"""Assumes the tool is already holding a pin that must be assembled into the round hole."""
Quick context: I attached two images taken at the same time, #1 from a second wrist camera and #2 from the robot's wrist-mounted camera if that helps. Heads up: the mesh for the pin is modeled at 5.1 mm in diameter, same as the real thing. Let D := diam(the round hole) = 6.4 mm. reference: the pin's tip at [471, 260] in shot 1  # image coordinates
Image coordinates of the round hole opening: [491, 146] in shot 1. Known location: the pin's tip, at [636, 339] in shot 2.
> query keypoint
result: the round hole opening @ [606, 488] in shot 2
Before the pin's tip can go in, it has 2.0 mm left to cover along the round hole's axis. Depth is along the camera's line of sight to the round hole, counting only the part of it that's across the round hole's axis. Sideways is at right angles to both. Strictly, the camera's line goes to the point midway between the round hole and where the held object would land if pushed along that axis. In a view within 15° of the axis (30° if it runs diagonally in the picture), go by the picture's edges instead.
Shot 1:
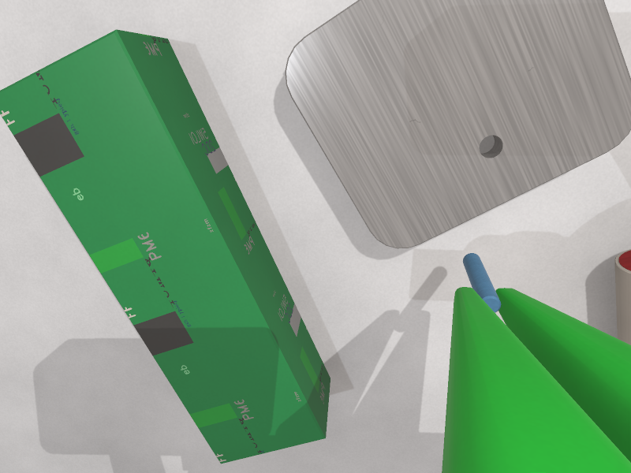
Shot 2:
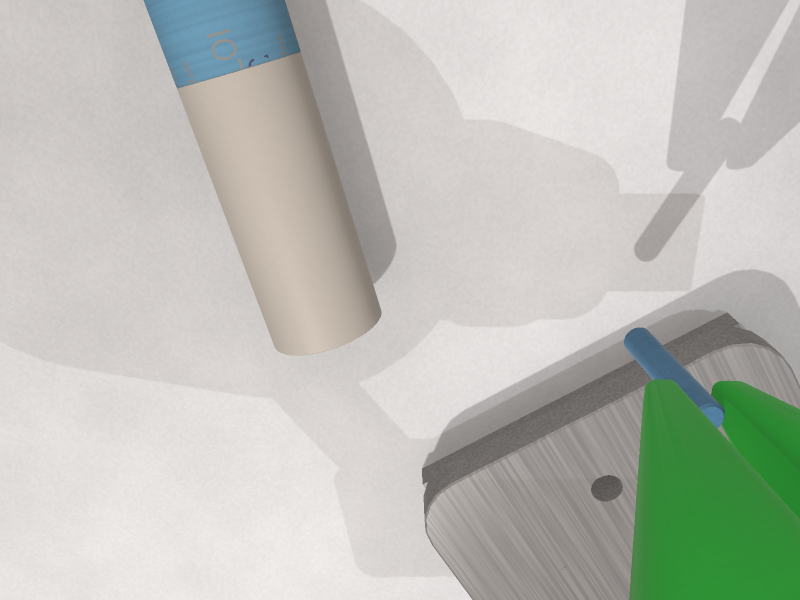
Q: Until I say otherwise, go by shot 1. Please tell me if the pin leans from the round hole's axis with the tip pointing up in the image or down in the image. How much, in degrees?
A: 0°
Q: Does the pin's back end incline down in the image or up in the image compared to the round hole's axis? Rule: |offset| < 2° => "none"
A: none
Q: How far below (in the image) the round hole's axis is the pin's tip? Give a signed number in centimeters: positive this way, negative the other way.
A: +3.42
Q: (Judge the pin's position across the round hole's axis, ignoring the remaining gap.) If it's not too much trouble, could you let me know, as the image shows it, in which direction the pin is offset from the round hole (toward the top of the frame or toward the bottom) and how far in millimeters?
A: Toward the bottom of the frame, 34.2 mm
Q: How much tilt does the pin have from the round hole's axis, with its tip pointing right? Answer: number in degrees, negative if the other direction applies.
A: +5
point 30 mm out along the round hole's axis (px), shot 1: [532, 169]
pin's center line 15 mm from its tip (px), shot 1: [480, 282]
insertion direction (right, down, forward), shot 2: [-0.01, -0.36, 0.93]
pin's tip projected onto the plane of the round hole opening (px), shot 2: [633, 334]
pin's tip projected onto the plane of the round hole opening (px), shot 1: [469, 257]
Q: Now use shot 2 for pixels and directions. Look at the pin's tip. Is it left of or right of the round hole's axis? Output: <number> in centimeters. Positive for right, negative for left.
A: +1.84
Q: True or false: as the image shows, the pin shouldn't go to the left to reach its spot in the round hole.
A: False
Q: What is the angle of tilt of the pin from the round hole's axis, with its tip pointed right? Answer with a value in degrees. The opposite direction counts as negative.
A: -4
